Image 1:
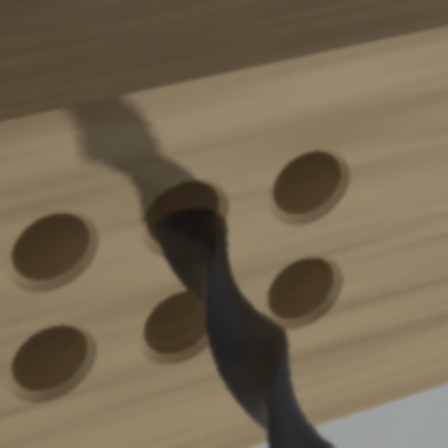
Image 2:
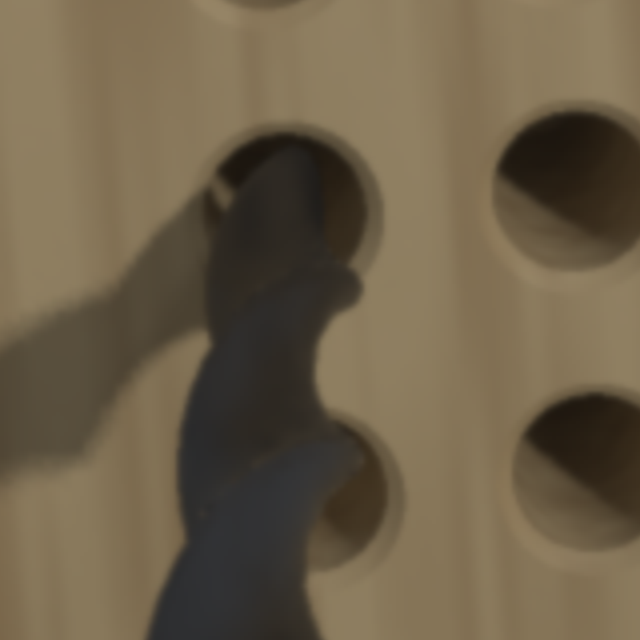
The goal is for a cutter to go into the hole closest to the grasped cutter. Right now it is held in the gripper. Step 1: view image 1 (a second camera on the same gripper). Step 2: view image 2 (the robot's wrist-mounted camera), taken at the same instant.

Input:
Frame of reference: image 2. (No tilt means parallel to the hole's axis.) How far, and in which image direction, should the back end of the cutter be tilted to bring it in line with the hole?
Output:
3.3° to the right
